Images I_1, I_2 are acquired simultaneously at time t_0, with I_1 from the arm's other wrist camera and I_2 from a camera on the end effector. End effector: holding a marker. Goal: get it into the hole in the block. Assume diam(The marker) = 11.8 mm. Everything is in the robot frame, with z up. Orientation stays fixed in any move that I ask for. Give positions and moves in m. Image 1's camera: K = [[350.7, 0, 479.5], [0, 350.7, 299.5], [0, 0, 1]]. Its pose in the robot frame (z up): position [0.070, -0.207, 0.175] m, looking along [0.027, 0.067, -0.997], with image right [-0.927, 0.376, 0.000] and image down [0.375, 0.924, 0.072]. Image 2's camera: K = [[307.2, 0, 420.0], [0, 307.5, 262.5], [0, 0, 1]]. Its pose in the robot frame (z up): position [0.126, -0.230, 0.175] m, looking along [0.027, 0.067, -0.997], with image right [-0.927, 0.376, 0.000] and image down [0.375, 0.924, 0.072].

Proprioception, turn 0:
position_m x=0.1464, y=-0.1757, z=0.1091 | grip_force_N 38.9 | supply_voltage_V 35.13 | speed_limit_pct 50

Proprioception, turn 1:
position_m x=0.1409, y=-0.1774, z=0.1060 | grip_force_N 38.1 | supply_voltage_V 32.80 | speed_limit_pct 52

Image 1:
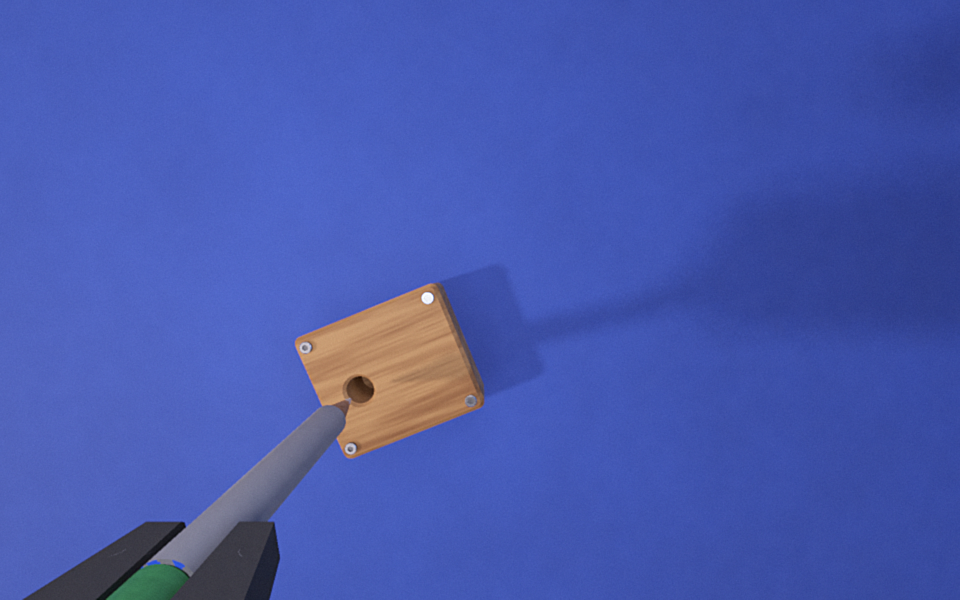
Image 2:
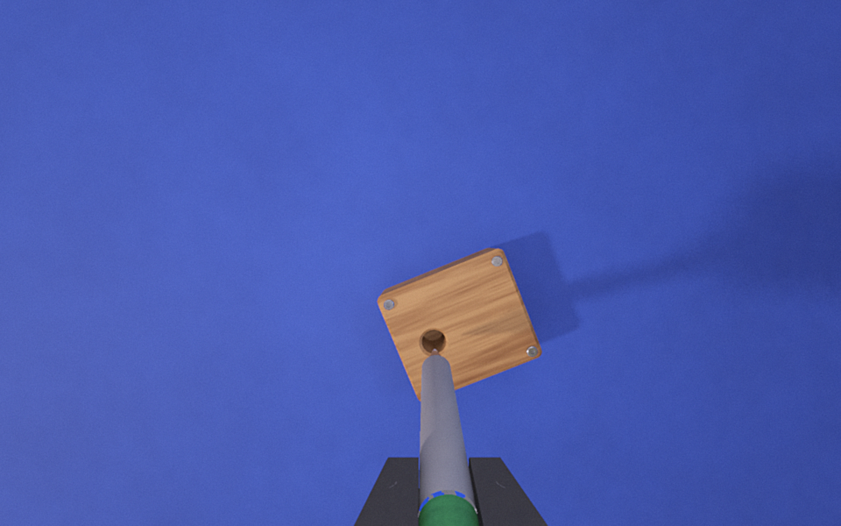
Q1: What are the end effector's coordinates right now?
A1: x=0.1409, y=-0.1774, z=0.1060
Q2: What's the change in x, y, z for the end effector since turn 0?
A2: x=-0.0055, y=-0.0017, z=-0.0031
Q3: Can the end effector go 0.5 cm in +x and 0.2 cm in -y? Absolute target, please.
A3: x=0.1459, y=-0.1794, z=0.1060
